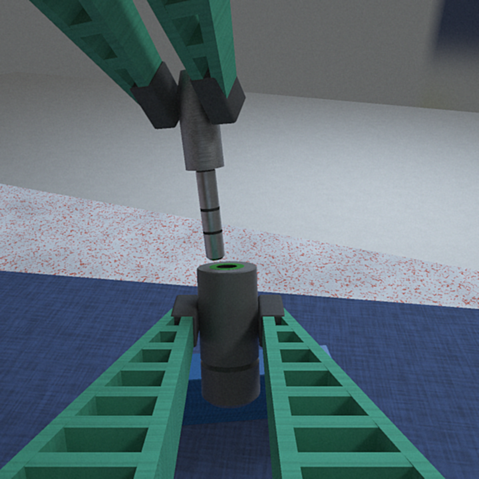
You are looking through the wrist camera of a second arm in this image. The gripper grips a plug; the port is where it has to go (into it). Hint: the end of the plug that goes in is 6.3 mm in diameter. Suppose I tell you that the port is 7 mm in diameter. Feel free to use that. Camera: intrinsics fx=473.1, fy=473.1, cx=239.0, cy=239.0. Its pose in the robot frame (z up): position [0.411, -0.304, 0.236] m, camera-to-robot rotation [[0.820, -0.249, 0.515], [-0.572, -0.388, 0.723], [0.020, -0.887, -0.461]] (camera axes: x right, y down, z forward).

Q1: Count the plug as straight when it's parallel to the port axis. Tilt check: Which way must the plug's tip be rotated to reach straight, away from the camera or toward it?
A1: The tip must be rotated 7° toward the camera.

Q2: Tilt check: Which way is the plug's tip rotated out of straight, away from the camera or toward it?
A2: The tip is rotated 7° away from the camera.

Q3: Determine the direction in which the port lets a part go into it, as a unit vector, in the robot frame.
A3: [-0.15, -0.30, -0.94]

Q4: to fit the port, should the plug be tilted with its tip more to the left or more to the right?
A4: left

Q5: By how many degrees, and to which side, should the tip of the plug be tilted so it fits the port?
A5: 4° to the left

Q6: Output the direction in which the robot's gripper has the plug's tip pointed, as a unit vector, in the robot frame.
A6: [-0.02, -0.24, -0.97]

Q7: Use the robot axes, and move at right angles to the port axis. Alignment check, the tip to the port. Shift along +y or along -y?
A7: -y

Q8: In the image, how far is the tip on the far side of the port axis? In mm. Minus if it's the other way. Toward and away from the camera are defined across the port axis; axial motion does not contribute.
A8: -0.8

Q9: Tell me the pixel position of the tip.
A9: [215, 258]

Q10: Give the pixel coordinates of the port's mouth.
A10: [226, 266]

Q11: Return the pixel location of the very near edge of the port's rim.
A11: [226, 268]

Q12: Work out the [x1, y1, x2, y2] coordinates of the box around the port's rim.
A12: [216, 264, 237, 268]

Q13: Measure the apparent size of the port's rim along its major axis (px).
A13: 21

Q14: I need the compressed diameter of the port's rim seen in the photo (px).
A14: 4

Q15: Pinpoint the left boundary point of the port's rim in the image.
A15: [216, 266]

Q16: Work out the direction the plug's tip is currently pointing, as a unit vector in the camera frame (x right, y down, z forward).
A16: [0.10, 0.96, 0.27]

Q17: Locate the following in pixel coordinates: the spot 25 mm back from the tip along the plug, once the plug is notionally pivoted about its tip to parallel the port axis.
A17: [213, 182]

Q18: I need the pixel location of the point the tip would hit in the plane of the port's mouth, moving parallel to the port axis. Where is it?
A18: [216, 267]
